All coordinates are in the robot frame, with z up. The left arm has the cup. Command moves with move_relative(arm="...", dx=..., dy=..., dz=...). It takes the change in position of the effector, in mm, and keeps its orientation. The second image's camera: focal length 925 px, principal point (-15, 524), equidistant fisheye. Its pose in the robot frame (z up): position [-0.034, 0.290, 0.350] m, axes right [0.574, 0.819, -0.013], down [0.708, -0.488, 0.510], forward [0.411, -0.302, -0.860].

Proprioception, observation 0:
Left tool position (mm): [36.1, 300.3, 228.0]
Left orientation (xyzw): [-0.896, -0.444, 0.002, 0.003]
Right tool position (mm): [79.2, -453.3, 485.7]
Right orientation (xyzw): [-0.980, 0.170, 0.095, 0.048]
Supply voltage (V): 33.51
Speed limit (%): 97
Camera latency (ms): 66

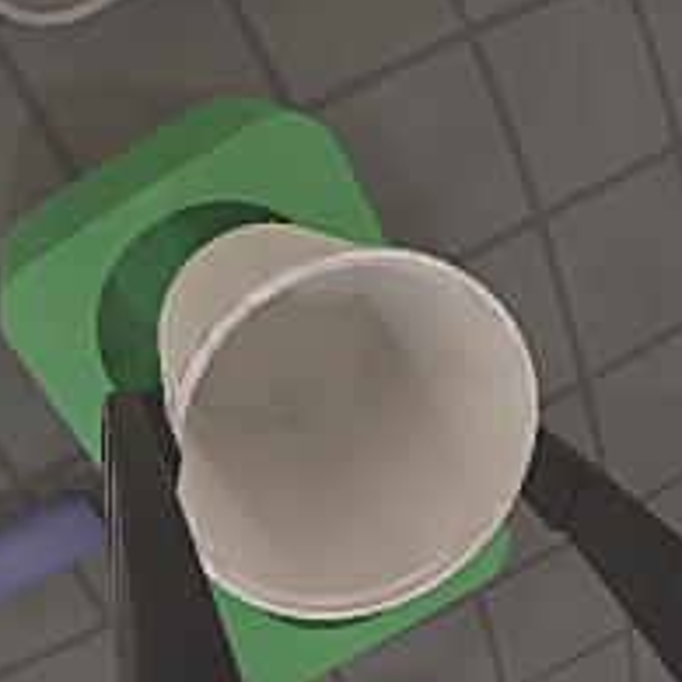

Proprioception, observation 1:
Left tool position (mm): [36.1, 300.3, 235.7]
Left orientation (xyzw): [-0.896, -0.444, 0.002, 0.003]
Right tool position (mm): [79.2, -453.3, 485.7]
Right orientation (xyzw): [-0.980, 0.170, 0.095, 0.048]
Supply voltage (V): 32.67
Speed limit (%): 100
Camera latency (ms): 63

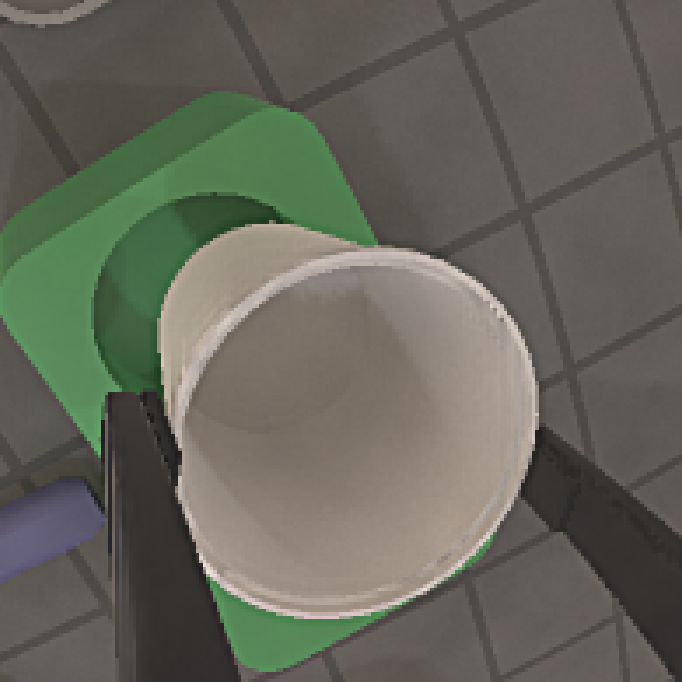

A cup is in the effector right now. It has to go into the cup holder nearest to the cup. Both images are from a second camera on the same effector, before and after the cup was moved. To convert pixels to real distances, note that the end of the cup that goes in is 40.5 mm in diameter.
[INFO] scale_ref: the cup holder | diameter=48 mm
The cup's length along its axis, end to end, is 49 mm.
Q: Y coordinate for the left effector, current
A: 300.3
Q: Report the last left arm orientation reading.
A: [-0.896, -0.444, 0.002, 0.003]
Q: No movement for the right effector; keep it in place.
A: move_relative(arm="right", dx=0.0, dy=0.0, dz=0.0)
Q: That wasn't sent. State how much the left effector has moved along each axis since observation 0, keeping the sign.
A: [0.0, 0.0, 7.7]
